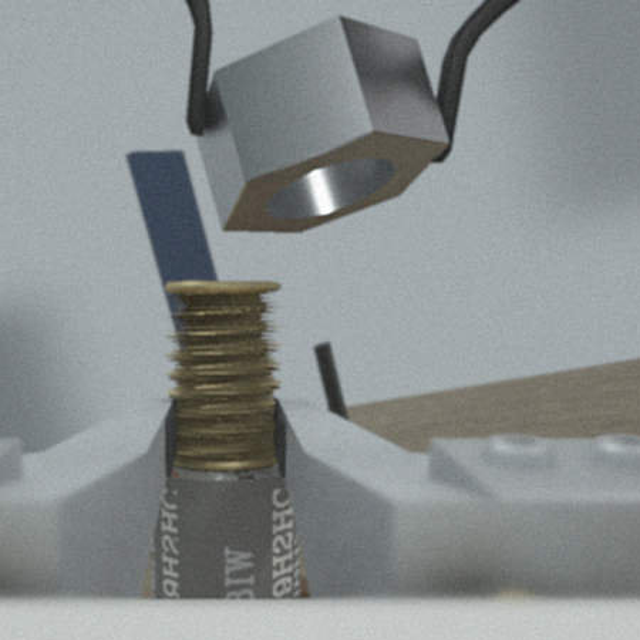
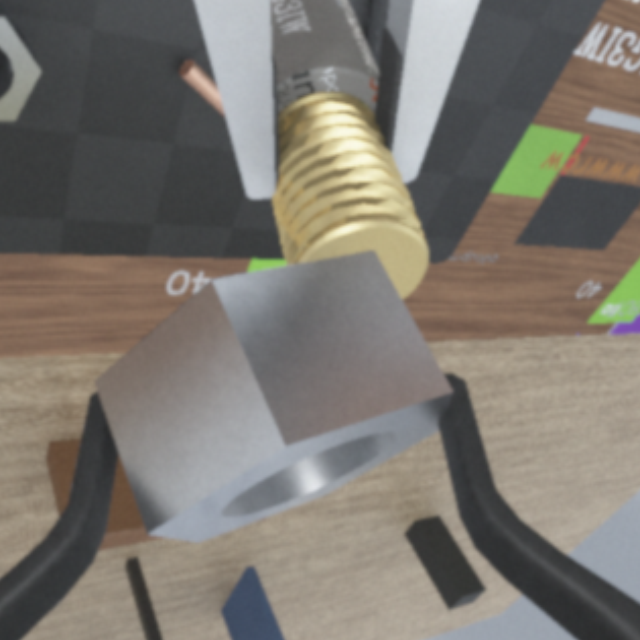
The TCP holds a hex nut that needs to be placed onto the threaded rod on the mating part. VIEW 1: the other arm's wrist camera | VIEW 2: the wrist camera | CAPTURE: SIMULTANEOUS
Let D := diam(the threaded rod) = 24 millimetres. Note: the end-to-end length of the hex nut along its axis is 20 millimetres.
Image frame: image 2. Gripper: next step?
Tilt the hex nut's tail end 12 deg to the left and 16 deg nearer to the camera, pivoting on its leading end. Shift the hex nut 18.6 mm to the right and 11.0 mm further from the camera. Then slide it straight on.
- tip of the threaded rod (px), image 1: (223,282)
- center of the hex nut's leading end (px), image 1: (330,190)
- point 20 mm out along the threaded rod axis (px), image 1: (222,177)
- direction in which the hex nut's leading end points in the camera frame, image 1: [0.26, 0.96, -0.08]
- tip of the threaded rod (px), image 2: (361,276)
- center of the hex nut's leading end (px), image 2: (250,342)
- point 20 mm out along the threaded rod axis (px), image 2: (391,375)
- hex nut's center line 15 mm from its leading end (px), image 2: (293,438)
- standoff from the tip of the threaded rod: 16.5 mm
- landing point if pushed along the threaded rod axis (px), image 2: (237,258)
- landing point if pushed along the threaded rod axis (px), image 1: (330,280)

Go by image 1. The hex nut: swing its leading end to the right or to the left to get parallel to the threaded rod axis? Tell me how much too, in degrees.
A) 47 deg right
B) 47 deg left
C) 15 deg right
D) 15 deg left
D
